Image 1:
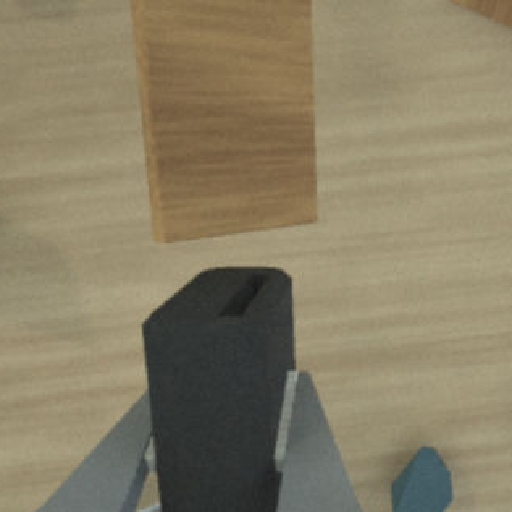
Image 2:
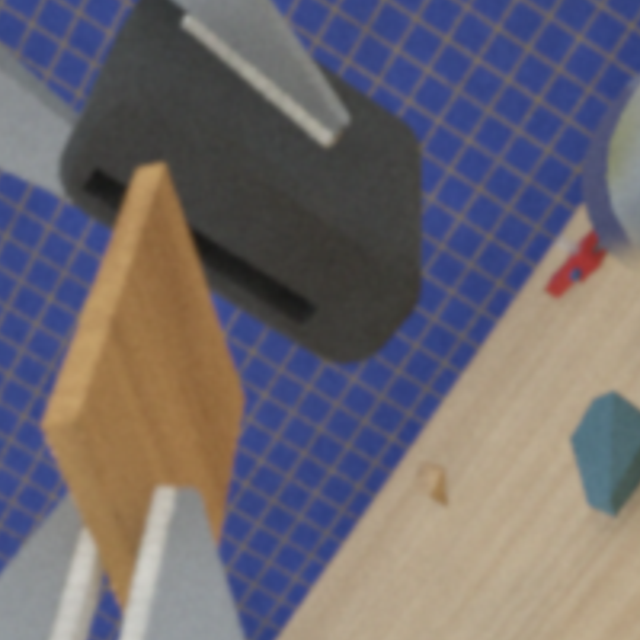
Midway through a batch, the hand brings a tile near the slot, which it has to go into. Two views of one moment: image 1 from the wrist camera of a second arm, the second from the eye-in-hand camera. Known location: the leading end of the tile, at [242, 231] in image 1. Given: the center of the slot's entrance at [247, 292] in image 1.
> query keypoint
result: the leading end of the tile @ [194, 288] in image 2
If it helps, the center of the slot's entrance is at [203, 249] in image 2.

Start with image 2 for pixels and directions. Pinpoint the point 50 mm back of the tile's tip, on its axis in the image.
[133, 517]
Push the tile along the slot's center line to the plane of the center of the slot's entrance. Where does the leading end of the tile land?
[204, 248]
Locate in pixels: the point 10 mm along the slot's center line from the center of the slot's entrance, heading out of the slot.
[194, 284]
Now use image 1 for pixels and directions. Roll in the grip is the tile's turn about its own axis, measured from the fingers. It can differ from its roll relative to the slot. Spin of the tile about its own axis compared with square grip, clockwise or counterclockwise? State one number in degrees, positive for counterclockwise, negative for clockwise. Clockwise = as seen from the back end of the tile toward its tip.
12
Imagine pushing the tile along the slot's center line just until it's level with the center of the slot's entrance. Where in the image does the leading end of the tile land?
[245, 292]
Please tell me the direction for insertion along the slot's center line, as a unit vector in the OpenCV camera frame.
[0.00, 0.94, 0.33]
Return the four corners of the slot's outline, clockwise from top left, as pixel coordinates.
[251, 275], [270, 275], [241, 315], [217, 315]
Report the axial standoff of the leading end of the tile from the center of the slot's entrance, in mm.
11 mm
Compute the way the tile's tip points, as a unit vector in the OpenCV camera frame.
[0.00, 0.94, 0.33]
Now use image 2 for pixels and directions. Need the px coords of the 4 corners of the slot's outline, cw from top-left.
[95, 166], [320, 307], [304, 327], [80, 189]
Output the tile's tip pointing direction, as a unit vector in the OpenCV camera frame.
[0.01, -0.58, 0.82]
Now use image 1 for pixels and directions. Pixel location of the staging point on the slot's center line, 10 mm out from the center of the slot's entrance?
[243, 239]
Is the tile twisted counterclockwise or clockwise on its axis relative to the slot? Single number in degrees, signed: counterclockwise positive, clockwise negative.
-41
